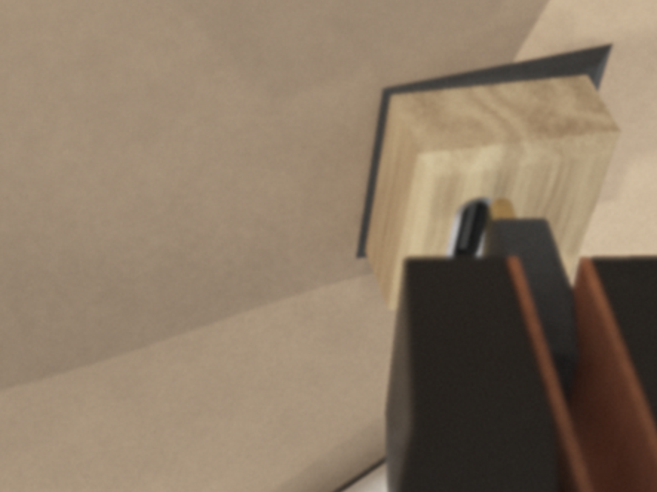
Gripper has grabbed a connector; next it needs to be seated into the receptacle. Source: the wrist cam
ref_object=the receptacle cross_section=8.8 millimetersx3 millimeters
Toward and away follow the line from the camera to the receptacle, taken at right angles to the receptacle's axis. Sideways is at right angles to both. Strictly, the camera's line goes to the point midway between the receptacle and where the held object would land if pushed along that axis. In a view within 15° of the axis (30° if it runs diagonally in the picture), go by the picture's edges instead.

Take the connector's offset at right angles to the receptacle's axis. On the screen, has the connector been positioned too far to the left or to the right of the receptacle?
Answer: It has been positioned too far to the right.
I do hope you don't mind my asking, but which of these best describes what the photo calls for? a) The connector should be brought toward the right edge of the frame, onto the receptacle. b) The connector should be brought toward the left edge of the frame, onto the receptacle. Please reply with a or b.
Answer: b
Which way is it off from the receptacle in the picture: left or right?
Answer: Right
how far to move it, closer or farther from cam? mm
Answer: farther, 1 mm
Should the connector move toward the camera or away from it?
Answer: away
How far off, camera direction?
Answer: 1 mm too close to the camera.
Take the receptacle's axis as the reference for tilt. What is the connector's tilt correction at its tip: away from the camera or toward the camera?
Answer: The tip needs 13.7° toward the camera.
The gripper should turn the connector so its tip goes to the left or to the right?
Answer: So the tip goes to the left.
